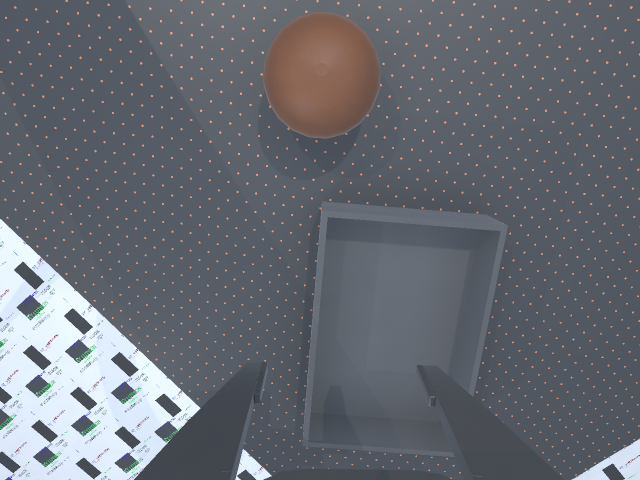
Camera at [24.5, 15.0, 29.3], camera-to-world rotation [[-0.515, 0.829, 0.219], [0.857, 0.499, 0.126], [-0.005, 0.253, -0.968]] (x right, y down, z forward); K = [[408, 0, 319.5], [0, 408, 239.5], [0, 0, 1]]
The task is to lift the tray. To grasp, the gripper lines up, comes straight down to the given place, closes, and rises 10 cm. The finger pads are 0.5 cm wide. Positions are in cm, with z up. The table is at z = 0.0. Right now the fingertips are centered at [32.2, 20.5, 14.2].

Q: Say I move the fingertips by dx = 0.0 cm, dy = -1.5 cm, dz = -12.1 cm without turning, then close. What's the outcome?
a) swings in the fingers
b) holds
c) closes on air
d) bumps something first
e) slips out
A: b
